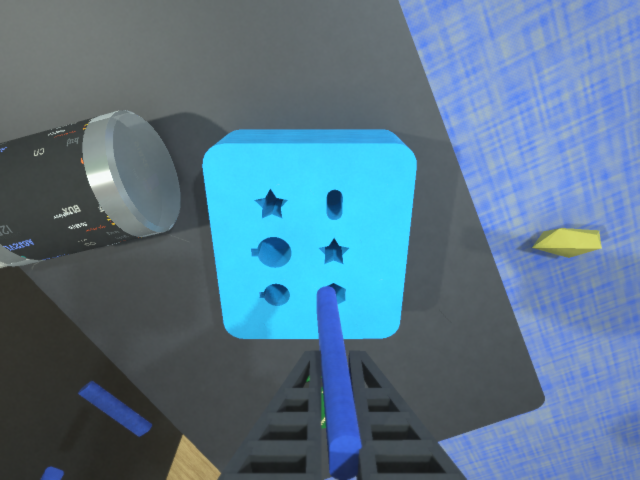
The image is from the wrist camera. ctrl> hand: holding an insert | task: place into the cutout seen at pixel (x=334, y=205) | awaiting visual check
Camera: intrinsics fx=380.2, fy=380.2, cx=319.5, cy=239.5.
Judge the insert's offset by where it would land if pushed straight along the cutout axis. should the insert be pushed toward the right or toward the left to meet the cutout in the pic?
toward the right

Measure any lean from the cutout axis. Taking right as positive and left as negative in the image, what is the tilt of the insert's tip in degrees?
-3.2°

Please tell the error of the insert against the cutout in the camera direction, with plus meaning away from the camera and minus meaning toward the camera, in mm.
+14.9 mm

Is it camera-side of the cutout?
No.

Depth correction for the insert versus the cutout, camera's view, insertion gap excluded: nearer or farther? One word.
nearer
